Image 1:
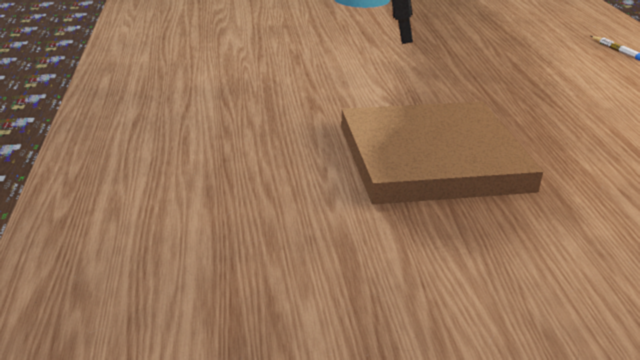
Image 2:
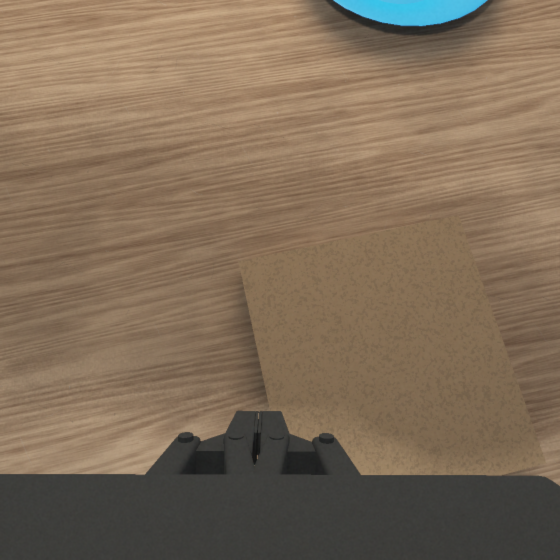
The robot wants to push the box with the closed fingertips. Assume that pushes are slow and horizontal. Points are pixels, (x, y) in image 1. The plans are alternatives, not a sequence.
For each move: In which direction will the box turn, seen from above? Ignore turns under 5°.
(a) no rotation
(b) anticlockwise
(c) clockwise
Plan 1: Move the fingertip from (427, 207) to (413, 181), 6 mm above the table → c
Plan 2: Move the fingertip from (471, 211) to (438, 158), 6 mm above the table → a
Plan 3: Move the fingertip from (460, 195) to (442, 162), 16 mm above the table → a
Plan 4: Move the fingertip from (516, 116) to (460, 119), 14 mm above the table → b
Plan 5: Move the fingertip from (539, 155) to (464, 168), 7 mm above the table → c
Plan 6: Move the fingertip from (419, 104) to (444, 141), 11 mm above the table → c
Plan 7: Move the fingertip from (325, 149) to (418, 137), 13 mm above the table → c
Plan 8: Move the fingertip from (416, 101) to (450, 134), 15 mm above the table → c
